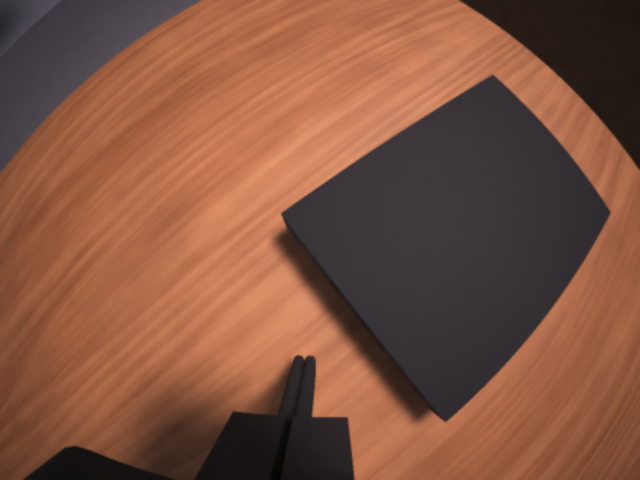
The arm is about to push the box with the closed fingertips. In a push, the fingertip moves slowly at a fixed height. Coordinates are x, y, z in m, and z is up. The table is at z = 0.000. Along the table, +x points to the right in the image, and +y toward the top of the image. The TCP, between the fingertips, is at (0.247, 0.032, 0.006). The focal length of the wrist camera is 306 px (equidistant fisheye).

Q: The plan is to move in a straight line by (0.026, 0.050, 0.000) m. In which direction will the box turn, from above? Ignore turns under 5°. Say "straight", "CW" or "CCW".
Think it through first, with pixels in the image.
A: The push goes from (304, 368) to (358, 265).
In the image, it goes mostly up.
The center of mass is at (482, 216). Projected to the push's height, it's at (478, 219).
The push's line passes left of the center of mass.
Pushing up, left of the center of mass, turns it clockwise.
Answer: CW

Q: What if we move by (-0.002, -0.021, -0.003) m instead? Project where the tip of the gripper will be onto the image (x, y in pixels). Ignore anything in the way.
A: (301, 407)
